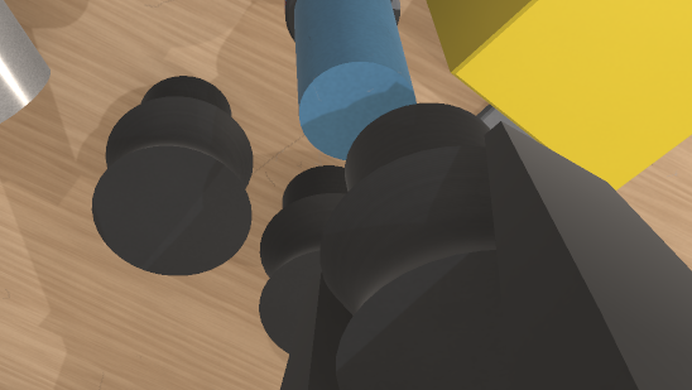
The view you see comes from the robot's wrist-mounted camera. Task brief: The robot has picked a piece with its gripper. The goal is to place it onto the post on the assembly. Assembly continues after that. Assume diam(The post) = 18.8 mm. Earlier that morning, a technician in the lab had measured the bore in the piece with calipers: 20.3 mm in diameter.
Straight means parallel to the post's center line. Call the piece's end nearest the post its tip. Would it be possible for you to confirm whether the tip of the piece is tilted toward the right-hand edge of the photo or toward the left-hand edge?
It is tilted toward the left-hand edge.

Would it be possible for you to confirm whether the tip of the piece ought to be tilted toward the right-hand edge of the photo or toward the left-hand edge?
It ought to be tilted toward the right-hand edge.

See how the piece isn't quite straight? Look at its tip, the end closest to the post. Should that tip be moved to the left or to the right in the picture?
Right

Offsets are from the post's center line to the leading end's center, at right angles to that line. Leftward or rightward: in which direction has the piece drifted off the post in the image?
Rightward

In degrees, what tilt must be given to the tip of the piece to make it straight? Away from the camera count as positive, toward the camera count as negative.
+2°

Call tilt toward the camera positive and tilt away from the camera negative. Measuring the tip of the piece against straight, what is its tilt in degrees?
+2°

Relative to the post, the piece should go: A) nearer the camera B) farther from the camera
A

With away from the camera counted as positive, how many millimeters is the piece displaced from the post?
4.7 mm

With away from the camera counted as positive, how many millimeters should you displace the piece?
-4.7 mm
